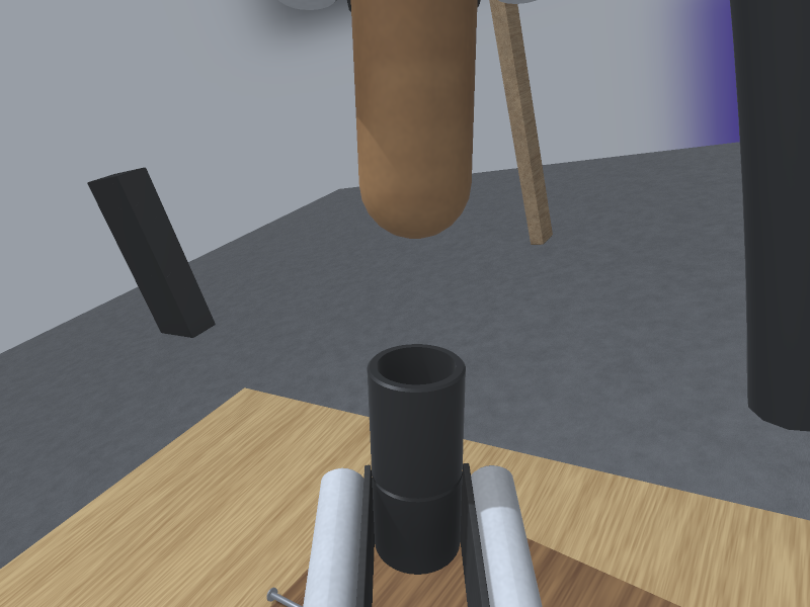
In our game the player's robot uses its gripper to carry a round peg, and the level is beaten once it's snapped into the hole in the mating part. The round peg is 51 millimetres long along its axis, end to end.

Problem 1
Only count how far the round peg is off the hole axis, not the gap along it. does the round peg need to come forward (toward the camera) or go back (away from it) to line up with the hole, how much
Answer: back, 21.2 mm
